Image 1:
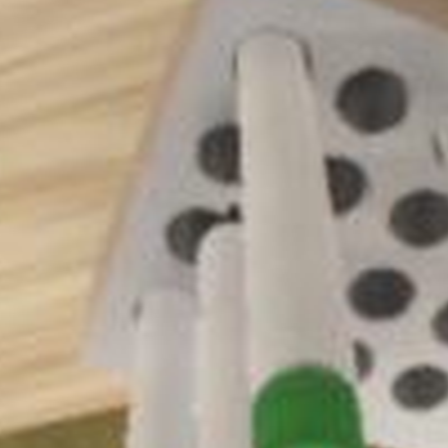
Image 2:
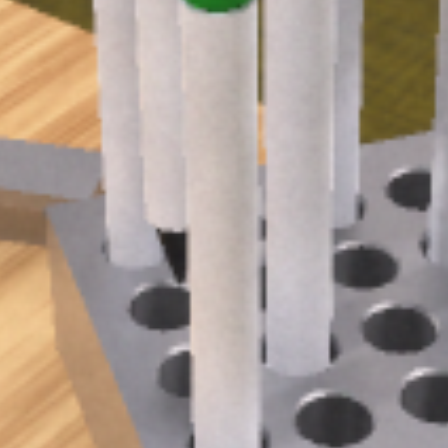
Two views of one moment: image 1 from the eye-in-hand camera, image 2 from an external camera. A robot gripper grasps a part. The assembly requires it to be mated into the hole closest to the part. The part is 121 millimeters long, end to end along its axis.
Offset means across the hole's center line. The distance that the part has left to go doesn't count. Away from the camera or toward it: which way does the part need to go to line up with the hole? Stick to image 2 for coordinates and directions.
away
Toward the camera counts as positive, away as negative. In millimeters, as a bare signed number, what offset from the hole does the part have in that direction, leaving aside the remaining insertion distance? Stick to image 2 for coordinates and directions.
3.9
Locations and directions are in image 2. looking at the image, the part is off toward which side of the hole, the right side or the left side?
the right side
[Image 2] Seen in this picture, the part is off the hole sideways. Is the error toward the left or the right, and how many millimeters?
Toward the right, 2.6 mm
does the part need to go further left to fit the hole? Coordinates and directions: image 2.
yes
